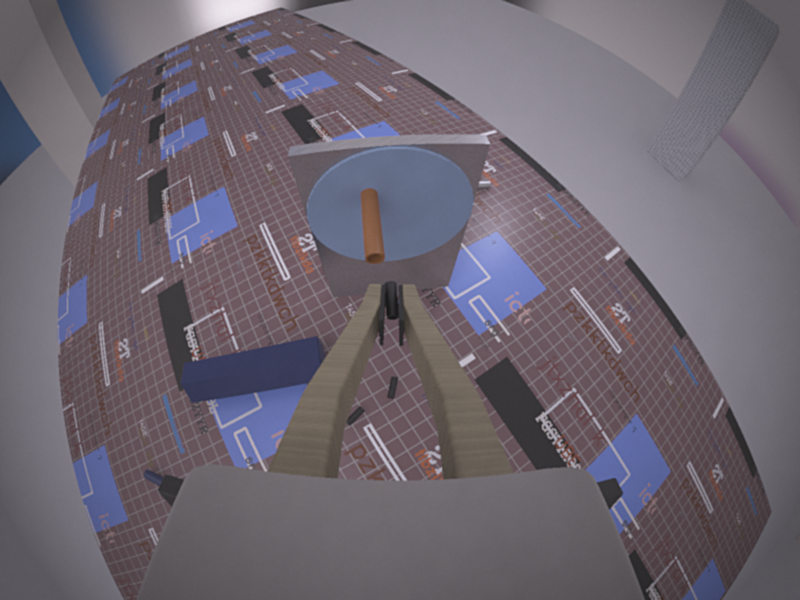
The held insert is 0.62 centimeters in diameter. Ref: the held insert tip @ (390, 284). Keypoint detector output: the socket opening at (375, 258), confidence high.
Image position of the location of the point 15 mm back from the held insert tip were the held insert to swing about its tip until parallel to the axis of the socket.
(393, 311)
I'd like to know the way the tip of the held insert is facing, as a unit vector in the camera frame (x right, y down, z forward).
[-0.08, -0.89, 0.45]
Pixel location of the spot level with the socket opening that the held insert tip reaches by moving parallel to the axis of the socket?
(387, 257)
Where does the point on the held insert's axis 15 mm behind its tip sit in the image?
(392, 311)
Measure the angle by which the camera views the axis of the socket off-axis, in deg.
56°
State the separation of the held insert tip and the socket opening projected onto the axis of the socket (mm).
16.3 mm
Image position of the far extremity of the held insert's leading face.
(390, 287)
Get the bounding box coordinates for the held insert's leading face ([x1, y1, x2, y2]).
[384, 281, 396, 287]
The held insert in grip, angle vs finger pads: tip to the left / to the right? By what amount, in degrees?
left, 4°
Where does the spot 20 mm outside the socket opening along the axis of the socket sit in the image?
(378, 291)
